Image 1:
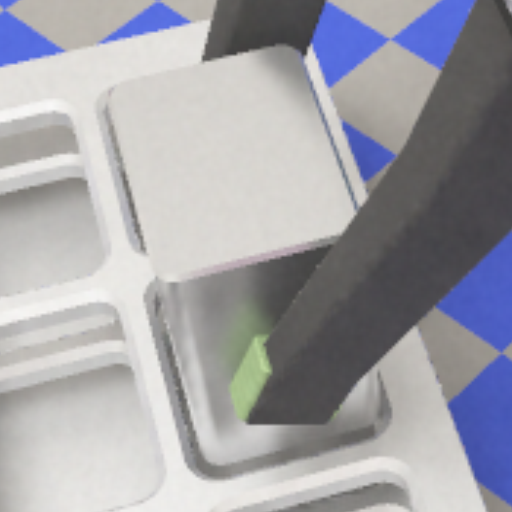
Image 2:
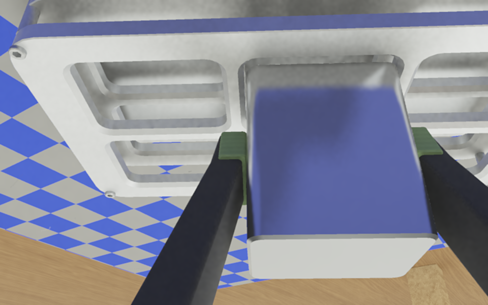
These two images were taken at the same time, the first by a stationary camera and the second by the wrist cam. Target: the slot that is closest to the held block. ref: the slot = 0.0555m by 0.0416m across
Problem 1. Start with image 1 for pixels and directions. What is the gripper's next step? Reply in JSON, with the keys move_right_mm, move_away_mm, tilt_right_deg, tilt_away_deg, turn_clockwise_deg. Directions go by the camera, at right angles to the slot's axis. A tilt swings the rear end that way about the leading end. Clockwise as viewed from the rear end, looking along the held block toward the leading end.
{"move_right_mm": -0.8, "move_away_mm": 0.0, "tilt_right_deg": 0, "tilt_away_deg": 0, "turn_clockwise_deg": 0}
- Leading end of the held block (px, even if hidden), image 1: (267, 351)
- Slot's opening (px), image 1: (264, 352)
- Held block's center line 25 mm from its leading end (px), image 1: (254, 282)
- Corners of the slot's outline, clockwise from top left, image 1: (147, 282), (323, 238), (389, 428), (199, 479)
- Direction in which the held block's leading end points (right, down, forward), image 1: [0.03, 0.58, 0.81]
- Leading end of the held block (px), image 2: (316, 97)
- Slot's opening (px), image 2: (315, 98)
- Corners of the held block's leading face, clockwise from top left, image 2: (248, 65), (395, 61), (372, 124), (250, 126)
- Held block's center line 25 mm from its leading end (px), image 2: (322, 151)
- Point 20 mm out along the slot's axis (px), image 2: (320, 140)
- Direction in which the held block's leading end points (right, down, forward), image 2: [0.00, -0.85, 0.53]
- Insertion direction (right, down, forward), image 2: [0.00, -0.85, 0.53]
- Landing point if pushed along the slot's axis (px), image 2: (316, 96)
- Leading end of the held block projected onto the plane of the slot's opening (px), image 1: (267, 352)
